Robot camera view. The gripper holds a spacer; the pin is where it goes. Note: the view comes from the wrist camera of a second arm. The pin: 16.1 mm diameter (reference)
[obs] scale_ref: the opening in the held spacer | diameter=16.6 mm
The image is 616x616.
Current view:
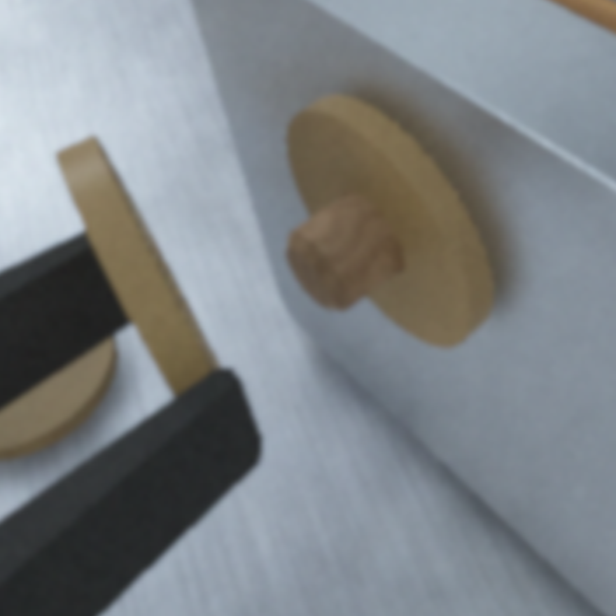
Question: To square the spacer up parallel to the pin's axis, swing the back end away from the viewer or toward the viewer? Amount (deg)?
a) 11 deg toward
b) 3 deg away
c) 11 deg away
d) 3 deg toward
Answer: a
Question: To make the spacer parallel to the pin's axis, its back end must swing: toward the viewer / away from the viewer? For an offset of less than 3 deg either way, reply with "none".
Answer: toward
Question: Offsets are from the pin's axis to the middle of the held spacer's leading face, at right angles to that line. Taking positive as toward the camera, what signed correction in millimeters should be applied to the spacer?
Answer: -13.5 mm
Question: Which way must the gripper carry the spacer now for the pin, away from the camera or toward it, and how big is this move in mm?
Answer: Away from the camera, 13.5 mm.
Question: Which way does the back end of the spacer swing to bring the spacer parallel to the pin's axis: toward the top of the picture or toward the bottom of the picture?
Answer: down
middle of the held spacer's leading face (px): [176, 287]
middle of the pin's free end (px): [308, 278]
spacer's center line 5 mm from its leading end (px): [143, 304]
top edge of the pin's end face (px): [287, 248]
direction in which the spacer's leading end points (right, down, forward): [0.85, -0.44, 0.29]
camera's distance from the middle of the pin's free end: 15.5 cm
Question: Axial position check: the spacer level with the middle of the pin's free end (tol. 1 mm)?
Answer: no
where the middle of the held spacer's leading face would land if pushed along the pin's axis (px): [292, 210]
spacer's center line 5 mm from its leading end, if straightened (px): [145, 307]
